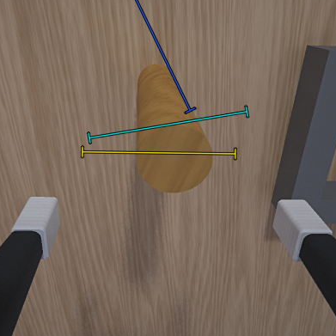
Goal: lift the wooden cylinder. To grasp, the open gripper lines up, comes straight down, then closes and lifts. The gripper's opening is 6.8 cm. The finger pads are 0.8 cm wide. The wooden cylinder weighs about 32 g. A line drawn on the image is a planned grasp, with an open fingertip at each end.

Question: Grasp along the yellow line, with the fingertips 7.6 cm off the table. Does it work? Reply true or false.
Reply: false
